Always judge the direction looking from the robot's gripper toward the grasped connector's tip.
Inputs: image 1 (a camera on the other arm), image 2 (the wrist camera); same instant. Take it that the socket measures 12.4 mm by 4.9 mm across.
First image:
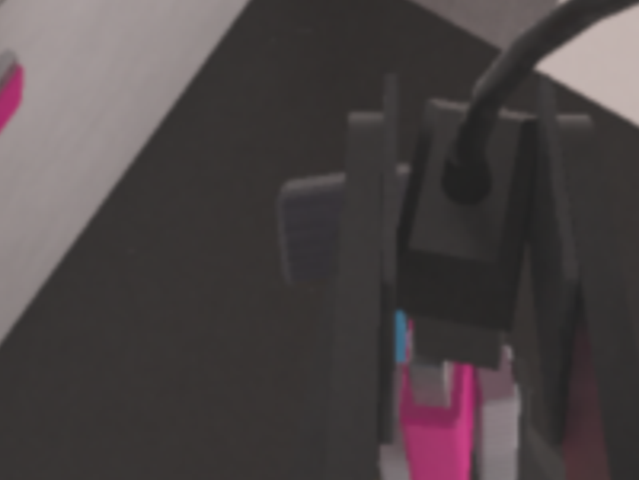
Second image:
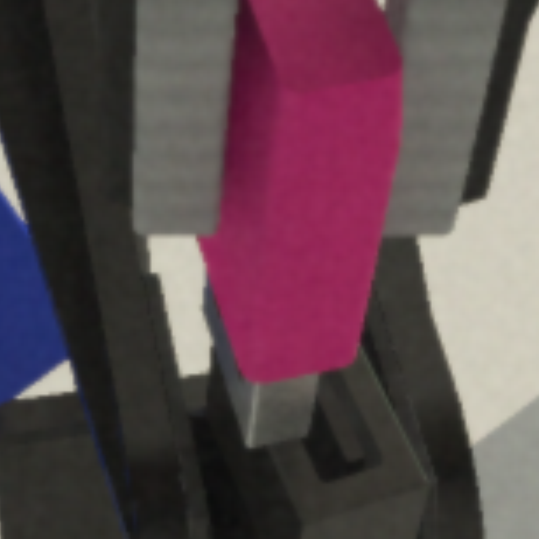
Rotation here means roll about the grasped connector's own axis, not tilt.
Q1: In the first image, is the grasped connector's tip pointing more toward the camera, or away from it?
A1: Toward
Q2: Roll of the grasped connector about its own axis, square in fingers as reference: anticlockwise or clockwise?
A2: Anticlockwise
